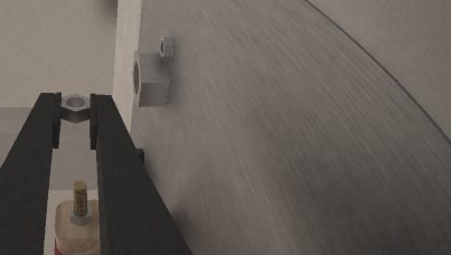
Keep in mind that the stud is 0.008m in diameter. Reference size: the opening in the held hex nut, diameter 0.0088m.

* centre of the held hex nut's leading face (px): [75, 114]
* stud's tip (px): [79, 185]
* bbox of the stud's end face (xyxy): [73, 180, 86, 189]
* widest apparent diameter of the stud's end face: 14 px
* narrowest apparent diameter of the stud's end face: 9 px
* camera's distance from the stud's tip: 19.4 cm
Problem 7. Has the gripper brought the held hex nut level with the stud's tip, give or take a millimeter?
no
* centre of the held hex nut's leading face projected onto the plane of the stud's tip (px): [78, 196]
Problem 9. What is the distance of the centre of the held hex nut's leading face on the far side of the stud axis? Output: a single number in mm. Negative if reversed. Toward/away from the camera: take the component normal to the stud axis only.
-9.1
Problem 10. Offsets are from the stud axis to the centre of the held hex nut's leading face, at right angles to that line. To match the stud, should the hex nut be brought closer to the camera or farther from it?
Farther
